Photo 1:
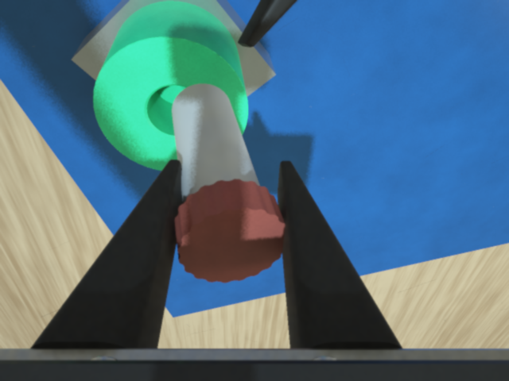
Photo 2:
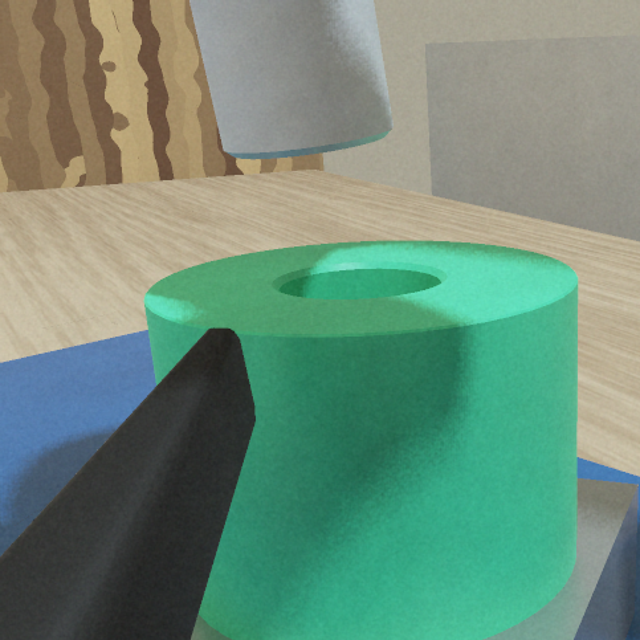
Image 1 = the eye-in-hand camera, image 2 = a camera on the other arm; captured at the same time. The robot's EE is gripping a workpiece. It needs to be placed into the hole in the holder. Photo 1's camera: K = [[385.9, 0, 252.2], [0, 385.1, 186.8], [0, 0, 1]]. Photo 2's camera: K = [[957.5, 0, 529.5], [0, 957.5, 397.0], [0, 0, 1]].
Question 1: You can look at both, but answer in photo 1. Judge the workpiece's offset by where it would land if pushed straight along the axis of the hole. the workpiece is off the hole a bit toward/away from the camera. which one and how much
toward, 15.6 mm

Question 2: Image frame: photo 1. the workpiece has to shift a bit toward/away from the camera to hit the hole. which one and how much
away, 15.6 mm

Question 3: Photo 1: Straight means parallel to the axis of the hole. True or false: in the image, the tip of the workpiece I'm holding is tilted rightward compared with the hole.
False
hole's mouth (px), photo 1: [176, 112]
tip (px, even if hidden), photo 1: [201, 109]
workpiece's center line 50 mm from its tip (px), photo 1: [221, 193]
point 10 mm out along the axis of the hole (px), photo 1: [175, 124]
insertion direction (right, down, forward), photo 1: [-0.10, -0.65, 0.75]
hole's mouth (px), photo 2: [360, 279]
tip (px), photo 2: [311, 144]
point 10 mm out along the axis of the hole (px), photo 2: [356, 217]
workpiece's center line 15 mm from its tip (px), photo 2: [288, 28]
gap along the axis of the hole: 23.0 mm
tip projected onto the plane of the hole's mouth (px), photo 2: [324, 307]
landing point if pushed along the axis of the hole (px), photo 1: [201, 83]
